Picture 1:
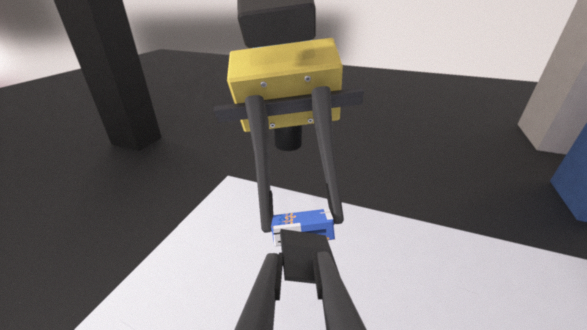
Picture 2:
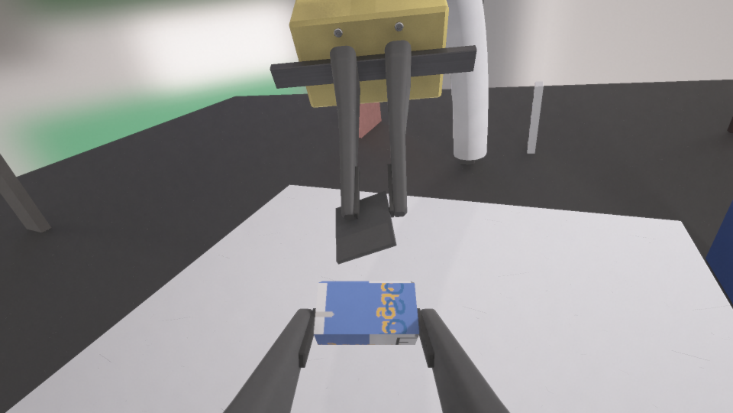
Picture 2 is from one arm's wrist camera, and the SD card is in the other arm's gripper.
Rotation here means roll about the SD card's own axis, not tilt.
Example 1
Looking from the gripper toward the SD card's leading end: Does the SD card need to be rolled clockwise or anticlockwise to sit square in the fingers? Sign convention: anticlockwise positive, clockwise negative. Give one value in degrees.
15.6
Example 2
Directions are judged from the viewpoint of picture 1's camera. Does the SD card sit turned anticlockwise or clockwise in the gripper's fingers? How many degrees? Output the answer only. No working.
15.6 degrees clockwise
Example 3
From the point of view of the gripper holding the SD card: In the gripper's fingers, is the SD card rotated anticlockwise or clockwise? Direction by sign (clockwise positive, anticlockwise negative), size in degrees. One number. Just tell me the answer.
15.6
